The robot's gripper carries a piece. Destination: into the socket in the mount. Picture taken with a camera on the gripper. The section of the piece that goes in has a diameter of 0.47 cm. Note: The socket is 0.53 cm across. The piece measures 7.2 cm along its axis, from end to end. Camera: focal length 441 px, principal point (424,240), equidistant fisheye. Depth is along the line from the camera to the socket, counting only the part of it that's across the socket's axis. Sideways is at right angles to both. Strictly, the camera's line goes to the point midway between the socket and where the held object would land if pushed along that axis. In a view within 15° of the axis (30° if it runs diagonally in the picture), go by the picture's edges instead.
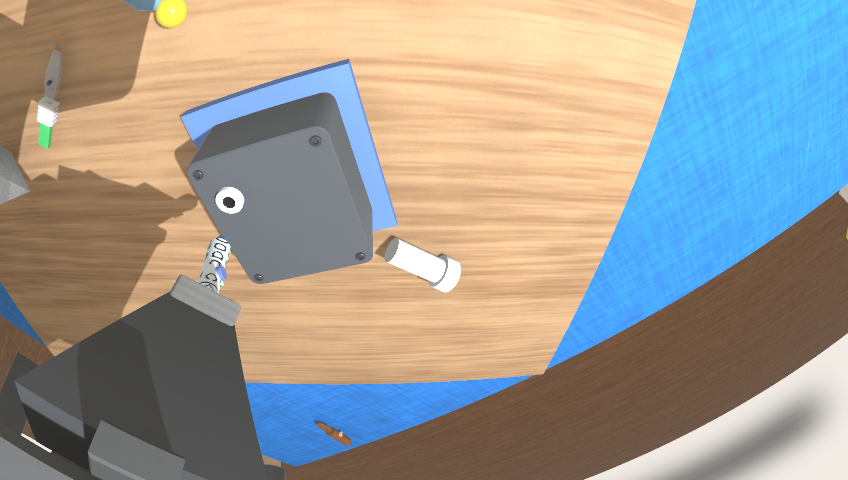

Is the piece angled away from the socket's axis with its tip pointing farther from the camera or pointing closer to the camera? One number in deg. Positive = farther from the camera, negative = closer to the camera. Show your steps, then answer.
If it were straight, the piece would be seen about 45° from end-on
It's seen about 30° from end-on
Its rear end leans 45 - 30 = 15° closer to the camera, so its tip points farther from the camera
So: +15
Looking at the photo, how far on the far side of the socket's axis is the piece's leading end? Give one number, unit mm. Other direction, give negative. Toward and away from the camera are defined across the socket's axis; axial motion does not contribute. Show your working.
Tip at (221,240), socket at (228,202)
Gap along the axis ≈ 19.7 mm
Pushed straight in, it lands at (233,208)
Its miss has a component of 4.0 px farther from the camera
Scale that way ≈ 1.87 px/mm
Offset = 4.0 / 1.87 = 2.1 mm
So: +2.1
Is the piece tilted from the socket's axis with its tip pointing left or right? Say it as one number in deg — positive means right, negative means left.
-1
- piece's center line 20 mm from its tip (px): (213,268)
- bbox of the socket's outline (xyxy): [222, 197, 235, 207]
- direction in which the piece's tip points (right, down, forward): [-0.25, -0.48, 0.84]
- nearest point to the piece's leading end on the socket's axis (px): (216,234)
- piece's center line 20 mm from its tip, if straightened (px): (208,278)
